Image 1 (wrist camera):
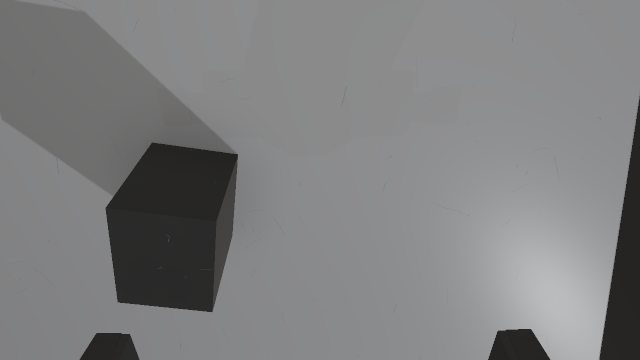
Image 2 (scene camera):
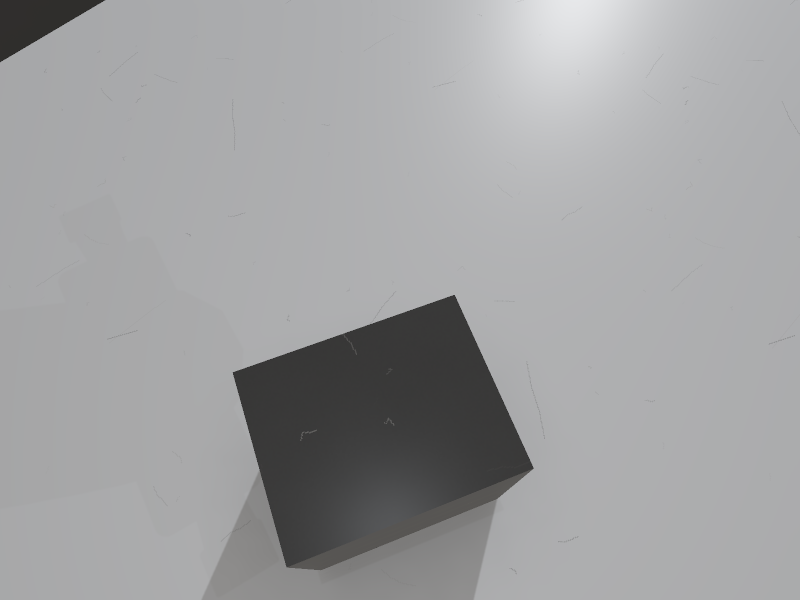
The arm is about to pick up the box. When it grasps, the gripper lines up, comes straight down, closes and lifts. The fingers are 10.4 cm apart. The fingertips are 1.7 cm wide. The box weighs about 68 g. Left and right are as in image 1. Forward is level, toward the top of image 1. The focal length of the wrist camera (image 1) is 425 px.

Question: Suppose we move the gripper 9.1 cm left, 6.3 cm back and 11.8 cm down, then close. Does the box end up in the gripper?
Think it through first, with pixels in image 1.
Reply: Open fingertips: (79, 247) and (251, 246)
Their height above the table: 4.7 cm
Way in: clear.
The fingers overlap it by 2.4 cm from their tips.
Width at the pads: 5.8 cm
Once gripped, the pads press on it about 10° from head-on.
Weight: about 68 g
Center of mass: (181, 224), 0.8 cm horizontally from the middle of where it's gripped
The pads can hold that.
Answer: Yes.
